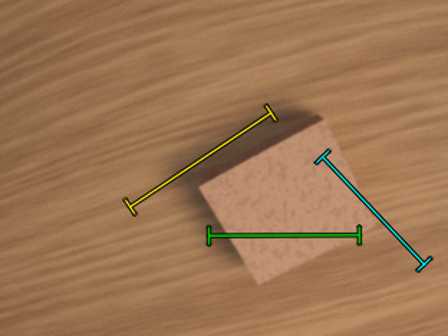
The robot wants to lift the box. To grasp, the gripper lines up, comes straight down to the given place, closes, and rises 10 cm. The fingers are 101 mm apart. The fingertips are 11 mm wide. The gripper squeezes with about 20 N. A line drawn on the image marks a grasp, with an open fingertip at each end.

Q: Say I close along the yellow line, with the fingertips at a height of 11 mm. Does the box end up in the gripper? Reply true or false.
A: false
